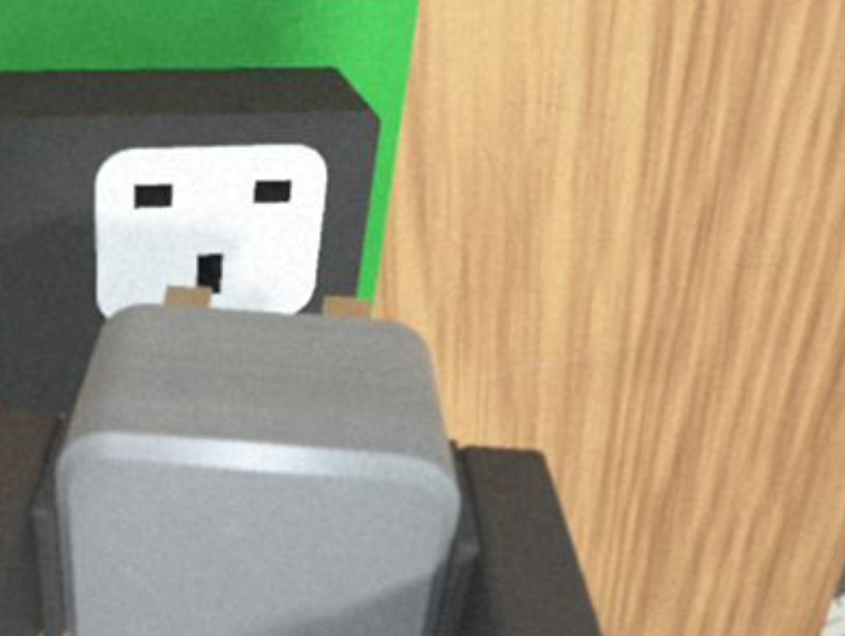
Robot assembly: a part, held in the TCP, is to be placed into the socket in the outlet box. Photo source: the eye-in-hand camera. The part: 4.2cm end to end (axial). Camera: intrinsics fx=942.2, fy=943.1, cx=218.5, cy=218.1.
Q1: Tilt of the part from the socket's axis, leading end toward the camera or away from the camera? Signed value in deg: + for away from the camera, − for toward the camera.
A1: +5

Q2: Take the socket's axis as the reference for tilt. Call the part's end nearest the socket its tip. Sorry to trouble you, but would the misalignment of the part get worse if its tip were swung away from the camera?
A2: Yes

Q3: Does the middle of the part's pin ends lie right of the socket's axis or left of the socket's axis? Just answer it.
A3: right

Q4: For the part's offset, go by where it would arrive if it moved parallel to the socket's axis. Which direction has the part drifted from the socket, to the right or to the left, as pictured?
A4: It has drifted to the right.

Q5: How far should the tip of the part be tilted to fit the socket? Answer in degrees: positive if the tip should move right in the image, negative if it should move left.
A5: -14°

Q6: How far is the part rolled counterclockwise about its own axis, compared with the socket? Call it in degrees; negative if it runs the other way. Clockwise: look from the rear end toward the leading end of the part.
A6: +1

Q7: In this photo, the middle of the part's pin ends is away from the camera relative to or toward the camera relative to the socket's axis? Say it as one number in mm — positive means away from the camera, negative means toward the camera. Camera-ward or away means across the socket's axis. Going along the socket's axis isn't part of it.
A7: -3.8
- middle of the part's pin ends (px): [263, 356]
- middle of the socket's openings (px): [211, 239]
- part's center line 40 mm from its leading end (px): [249, 579]
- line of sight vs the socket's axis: 31 degrees
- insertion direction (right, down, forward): [-0.18, -0.47, 0.86]
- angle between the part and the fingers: 0 degrees
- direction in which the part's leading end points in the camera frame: [0.08, -0.47, 0.88]
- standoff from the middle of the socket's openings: 42.1 mm
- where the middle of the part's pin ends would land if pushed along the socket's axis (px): [213, 219]
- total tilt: 15 degrees
